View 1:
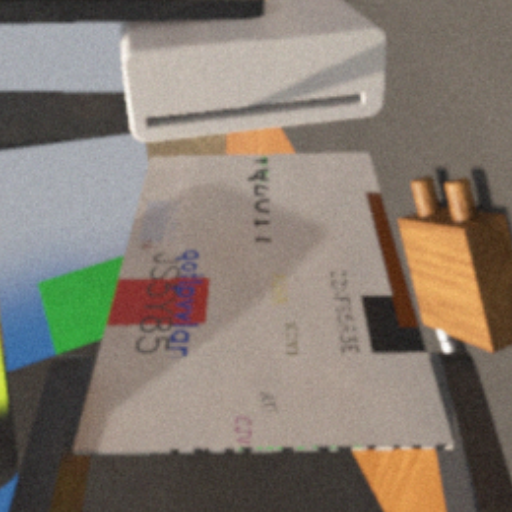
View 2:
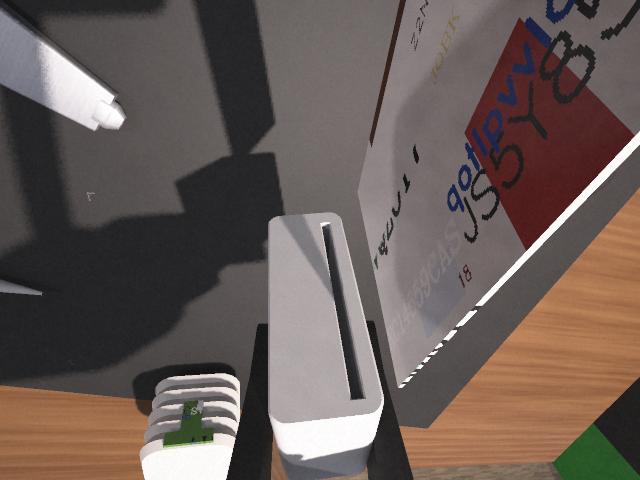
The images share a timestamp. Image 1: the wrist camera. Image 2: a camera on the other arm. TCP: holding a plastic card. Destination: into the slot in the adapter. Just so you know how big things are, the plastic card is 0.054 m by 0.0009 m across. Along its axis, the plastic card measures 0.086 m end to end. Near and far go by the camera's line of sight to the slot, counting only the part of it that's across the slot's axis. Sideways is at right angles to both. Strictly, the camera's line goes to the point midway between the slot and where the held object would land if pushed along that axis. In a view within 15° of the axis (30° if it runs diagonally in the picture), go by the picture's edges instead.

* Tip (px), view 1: (259, 155)
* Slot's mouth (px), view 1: (257, 110)
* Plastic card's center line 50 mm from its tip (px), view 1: (261, 286)
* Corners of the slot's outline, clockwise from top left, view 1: (146, 117), (363, 93), (363, 102), (147, 127)
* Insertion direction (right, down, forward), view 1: [-0.19, -0.45, 0.87]
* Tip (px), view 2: (375, 272)
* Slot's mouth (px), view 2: (338, 291)
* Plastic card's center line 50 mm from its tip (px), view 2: (450, 73)
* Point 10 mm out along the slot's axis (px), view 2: (339, 264)
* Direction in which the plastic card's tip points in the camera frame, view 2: [-0.07, 0.60, 0.80]
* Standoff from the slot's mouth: 8 mm
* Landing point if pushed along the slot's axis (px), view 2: (372, 292)
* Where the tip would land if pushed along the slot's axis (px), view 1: (253, 142)
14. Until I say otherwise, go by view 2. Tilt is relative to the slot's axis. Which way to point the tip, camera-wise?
Toward the camera.
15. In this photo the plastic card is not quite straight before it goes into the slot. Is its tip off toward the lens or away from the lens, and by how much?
Away from the lens, 10°
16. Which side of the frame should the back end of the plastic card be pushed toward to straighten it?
Left
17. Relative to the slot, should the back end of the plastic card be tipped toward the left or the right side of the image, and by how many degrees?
Toward the left side, 6 degrees
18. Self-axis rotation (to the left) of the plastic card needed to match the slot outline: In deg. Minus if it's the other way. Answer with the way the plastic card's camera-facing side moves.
-1
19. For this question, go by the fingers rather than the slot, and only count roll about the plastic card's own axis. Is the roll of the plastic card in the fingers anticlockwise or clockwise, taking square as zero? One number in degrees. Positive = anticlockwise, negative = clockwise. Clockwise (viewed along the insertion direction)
+1
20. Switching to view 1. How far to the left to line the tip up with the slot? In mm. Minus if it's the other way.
-5
